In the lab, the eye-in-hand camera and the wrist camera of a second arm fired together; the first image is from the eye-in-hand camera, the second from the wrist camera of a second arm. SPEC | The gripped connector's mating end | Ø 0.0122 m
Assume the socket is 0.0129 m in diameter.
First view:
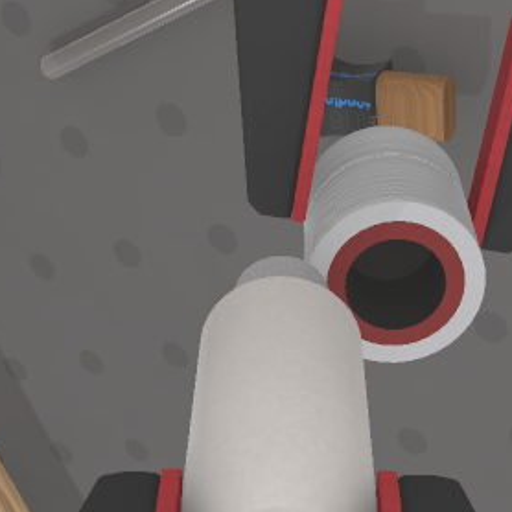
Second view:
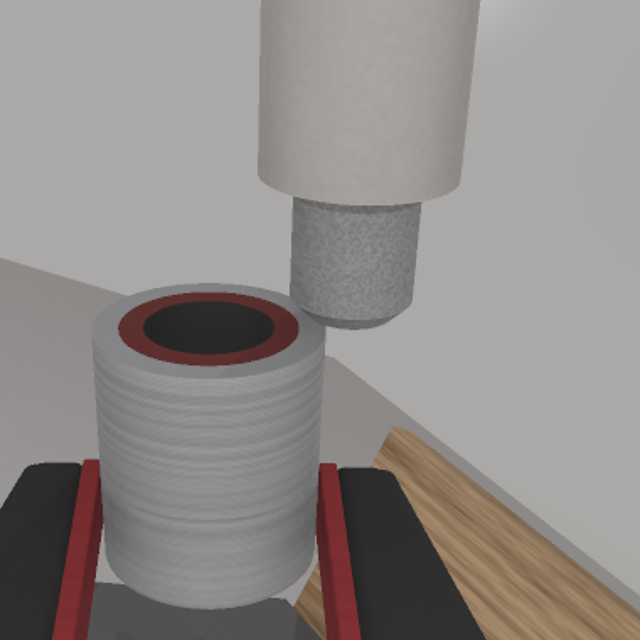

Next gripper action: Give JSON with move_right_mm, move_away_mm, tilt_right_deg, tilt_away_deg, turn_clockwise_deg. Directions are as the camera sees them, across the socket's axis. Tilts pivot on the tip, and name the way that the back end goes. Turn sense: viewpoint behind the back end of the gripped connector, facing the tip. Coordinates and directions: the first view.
{"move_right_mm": 14.5, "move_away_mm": 0.2, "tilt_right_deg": 0, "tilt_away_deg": 0, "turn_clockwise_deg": 0}
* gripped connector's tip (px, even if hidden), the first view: (281, 292)
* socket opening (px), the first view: (395, 285)
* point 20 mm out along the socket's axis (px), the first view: (408, 367)
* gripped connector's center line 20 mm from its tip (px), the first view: (280, 375)
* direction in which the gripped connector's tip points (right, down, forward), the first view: [-0.01, -0.57, 0.82]
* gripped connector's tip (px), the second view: (349, 312)
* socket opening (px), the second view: (208, 326)
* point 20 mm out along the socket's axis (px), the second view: (207, 118)
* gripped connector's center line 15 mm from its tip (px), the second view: (359, 163)
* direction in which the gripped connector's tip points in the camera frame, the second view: [-0.01, 0.86, 0.50]
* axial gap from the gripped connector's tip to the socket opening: 0.000 m
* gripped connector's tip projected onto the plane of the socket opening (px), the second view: (349, 313)
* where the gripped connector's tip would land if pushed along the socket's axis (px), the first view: (281, 292)
